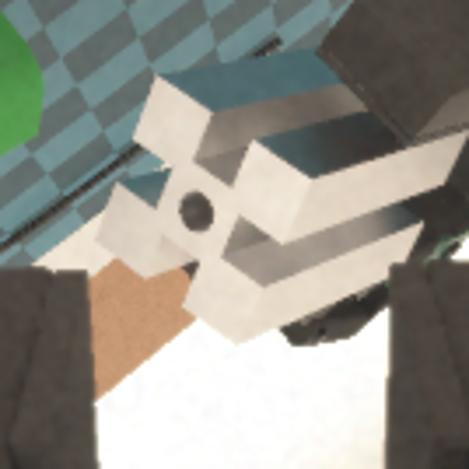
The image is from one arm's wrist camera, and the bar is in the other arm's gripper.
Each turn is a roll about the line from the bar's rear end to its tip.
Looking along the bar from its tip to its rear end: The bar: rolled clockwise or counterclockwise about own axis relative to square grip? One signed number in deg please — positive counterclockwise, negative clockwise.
15
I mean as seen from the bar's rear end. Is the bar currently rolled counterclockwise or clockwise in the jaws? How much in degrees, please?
Clockwise, 15°
